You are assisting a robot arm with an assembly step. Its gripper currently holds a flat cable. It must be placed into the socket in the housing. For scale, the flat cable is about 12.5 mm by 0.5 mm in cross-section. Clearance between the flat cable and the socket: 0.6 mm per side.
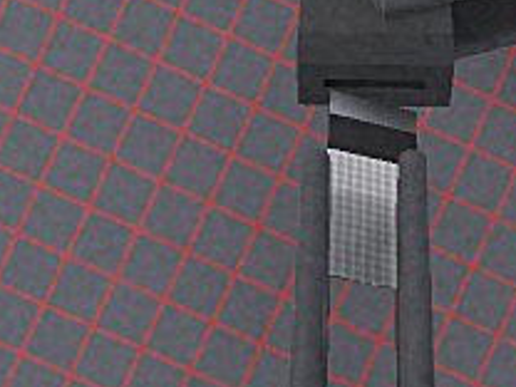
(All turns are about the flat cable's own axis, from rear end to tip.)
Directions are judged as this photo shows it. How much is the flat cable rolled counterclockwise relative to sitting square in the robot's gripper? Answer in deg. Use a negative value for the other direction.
-20

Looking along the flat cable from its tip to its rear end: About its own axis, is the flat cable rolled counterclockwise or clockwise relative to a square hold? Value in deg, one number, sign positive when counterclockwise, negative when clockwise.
20

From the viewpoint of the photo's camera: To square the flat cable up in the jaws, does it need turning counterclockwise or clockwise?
Counterclockwise

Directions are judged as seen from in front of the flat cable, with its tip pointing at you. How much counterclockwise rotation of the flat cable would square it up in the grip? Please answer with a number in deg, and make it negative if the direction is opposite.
-20
